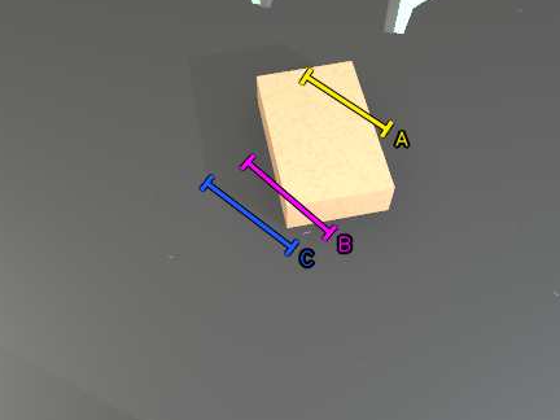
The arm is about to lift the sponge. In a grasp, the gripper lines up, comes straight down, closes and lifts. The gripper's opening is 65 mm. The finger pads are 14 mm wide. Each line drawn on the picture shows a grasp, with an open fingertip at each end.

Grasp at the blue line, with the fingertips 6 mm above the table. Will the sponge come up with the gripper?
No
